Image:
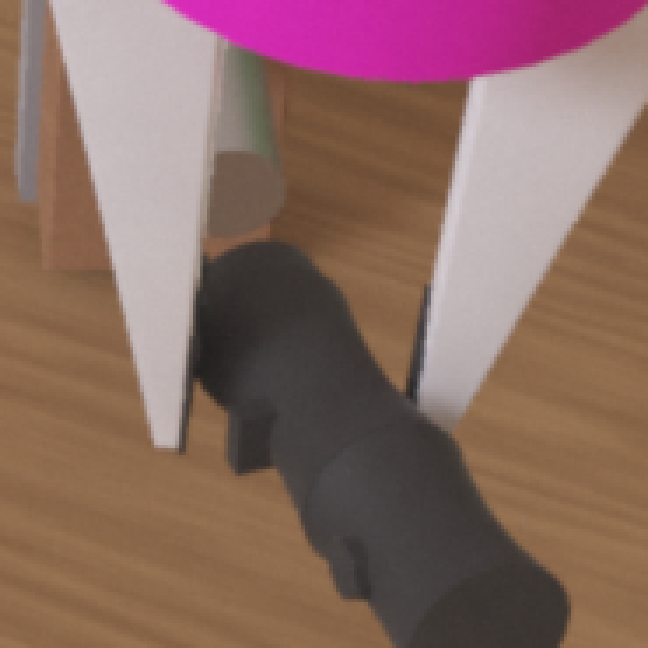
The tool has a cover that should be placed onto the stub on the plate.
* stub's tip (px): (227, 194)
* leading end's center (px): (247, 306)
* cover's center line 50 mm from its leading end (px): (384, 495)
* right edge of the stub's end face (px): (285, 185)
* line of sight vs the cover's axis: 42°
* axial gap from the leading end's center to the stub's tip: 30.4 mm
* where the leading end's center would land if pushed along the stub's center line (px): (226, 171)
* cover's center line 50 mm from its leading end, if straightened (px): (285, 548)

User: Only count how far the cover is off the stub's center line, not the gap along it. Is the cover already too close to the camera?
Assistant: Yes

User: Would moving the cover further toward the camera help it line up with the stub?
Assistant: No

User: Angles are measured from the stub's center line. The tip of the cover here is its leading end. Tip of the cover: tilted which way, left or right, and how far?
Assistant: 18° to the left

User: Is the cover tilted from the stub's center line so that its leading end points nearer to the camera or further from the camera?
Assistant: further
